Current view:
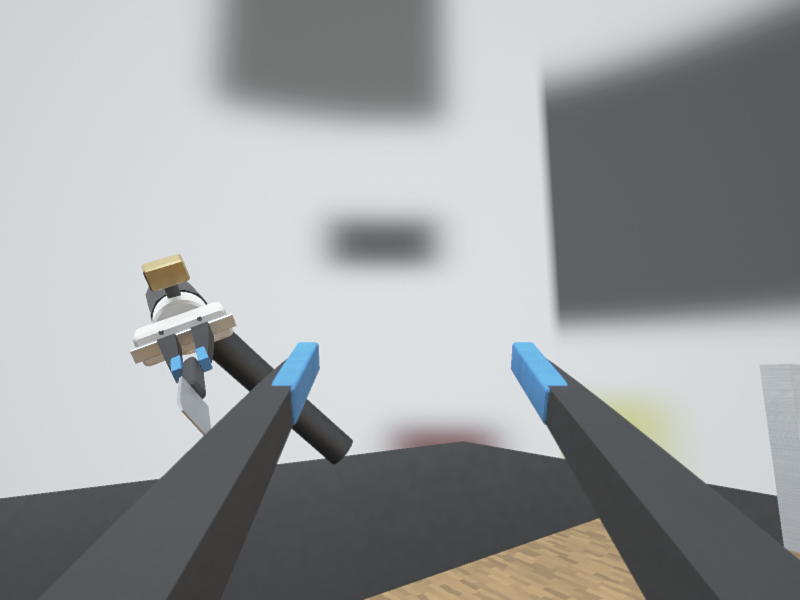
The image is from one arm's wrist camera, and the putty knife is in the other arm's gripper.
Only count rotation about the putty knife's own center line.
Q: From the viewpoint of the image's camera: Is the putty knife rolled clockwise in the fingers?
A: no
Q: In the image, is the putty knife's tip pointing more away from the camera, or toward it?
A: toward
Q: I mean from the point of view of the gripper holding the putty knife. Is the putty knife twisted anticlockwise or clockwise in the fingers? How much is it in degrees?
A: clockwise, 16 degrees
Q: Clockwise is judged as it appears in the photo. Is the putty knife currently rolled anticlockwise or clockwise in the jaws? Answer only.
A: anticlockwise
